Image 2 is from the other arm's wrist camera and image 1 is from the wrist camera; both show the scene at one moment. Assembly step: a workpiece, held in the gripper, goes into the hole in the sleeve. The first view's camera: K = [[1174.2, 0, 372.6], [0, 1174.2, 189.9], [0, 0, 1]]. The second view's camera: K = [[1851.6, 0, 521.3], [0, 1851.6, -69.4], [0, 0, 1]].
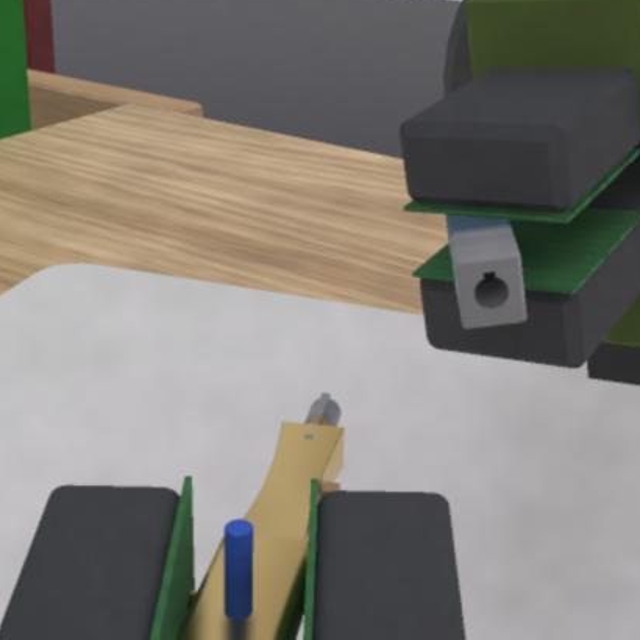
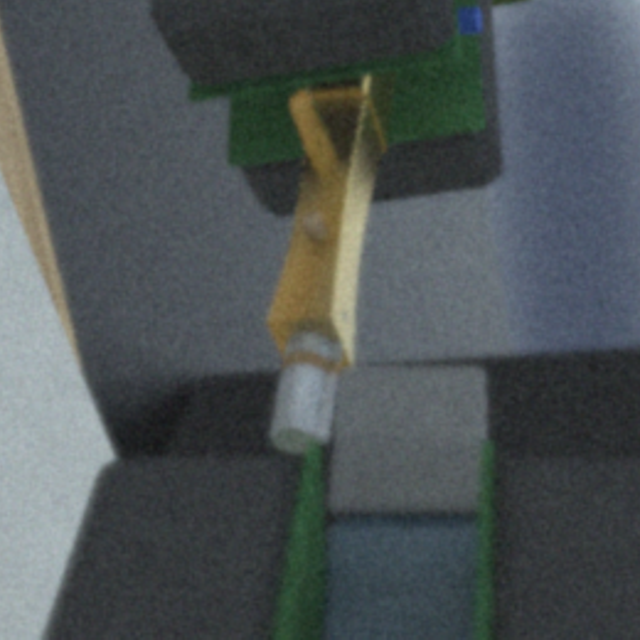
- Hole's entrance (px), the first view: (491, 292)
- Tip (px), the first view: (325, 411)
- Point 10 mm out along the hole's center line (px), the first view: (500, 328)
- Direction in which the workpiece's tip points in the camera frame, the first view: [0.14, -0.28, 0.95]
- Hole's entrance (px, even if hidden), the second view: (414, 390)
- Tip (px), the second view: (295, 440)
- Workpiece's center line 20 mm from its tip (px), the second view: (329, 225)
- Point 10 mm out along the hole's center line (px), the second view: (419, 250)
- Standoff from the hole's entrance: 5.7 mm
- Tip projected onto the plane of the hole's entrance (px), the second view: (289, 515)
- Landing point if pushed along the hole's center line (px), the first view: (327, 388)
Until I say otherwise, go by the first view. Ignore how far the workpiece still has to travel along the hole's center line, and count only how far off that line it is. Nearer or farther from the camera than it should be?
farther
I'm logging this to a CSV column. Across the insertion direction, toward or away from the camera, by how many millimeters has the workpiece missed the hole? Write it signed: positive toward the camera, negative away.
-11.4
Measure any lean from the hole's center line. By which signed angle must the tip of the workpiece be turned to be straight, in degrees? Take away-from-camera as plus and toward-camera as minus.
-2.7°
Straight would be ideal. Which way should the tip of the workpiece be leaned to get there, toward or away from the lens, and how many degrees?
Toward the lens, 2.7°
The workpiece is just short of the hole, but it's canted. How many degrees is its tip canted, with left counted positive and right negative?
-8.0°
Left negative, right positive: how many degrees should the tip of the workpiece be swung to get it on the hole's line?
-8.0°
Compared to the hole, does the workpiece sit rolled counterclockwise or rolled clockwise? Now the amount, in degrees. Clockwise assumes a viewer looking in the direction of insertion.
9.8 deg clockwise
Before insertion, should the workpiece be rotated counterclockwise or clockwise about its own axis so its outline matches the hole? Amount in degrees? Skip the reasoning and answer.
9.8 deg counterclockwise
